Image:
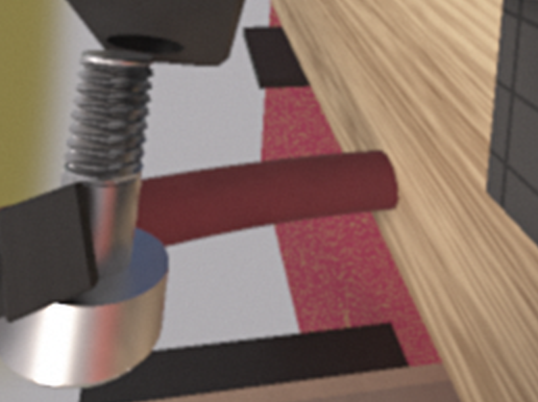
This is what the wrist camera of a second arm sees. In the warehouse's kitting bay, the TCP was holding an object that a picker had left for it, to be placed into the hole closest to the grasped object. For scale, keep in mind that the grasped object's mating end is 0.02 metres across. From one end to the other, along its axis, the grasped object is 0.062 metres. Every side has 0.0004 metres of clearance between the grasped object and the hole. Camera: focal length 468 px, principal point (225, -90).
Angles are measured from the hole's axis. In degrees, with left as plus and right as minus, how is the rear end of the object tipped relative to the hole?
-2°

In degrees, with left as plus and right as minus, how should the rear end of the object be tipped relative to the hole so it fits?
+2°

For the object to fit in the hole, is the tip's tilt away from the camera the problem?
No

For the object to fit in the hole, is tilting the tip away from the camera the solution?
Yes

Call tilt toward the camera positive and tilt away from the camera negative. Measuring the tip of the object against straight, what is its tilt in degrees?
+17°

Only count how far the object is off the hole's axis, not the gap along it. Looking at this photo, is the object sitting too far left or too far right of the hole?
It's sitting too far left.

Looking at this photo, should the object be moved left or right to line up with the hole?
It should be moved right.
